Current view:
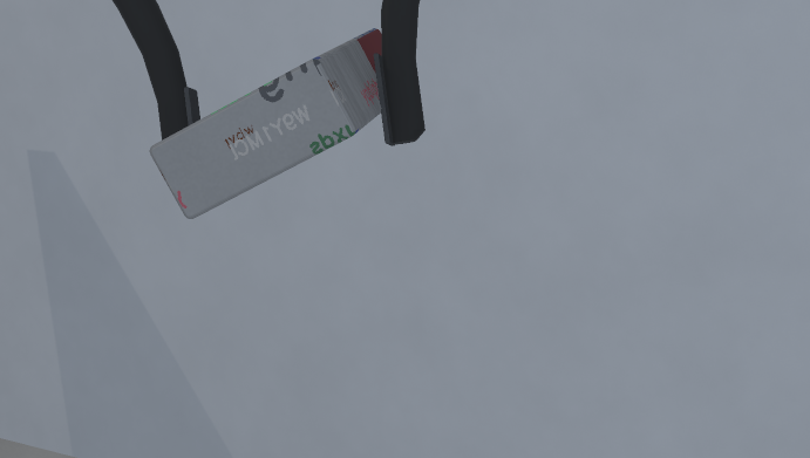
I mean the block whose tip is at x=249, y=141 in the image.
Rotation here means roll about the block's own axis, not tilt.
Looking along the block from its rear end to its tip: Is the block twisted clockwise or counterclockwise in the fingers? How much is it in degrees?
Clockwise, 17.5 degrees
